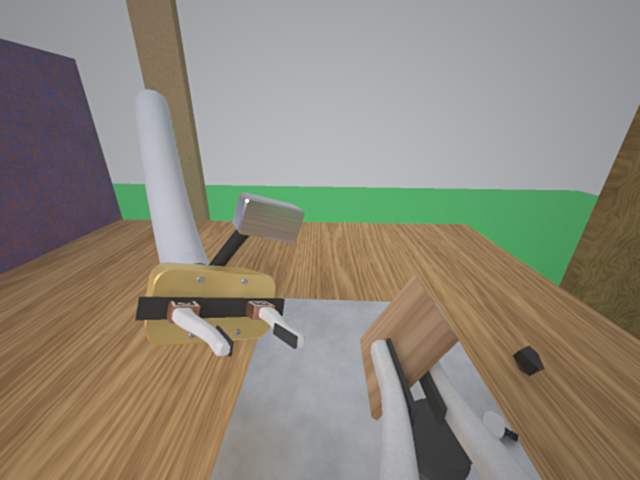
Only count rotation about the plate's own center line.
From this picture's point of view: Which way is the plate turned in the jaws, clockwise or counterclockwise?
Clockwise
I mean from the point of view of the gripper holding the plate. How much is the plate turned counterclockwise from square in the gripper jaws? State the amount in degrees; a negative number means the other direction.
-31.5
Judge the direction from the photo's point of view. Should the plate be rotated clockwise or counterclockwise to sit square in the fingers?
Counterclockwise
